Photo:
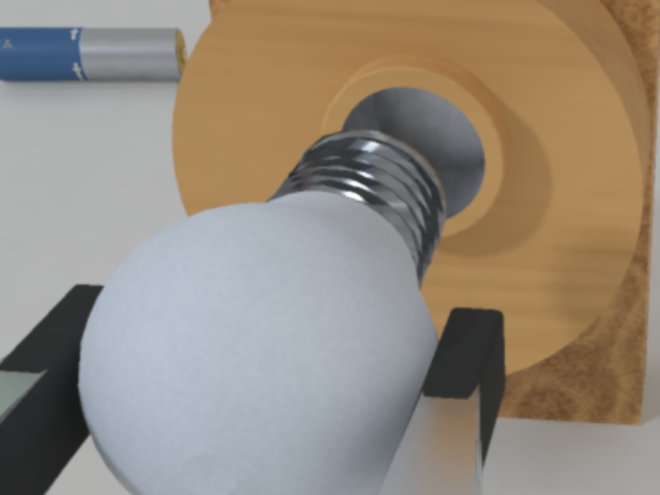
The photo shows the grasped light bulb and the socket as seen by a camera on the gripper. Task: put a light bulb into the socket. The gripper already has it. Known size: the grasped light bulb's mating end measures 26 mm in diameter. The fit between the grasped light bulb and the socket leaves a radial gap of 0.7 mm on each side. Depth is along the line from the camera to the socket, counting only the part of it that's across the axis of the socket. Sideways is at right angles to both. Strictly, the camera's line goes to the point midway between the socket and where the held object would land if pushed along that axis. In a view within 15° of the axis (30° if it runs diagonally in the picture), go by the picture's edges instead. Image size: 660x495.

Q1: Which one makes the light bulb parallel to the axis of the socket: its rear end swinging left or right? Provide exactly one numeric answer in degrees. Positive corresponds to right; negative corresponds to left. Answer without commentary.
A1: 0.0
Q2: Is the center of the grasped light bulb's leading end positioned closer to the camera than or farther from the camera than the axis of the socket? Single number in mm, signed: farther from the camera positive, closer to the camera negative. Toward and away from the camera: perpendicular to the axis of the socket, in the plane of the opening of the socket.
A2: -4.2
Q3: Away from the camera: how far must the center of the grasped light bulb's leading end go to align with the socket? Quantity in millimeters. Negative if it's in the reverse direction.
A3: 4.2
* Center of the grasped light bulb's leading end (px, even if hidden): [371, 199]
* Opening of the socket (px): [412, 157]
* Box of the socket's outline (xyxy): [339, 87, 484, 223]
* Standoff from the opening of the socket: 30.0 mm
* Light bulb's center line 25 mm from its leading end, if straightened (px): [330, 269]
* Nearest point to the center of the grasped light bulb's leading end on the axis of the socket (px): [373, 226]
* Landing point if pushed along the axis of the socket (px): [411, 133]
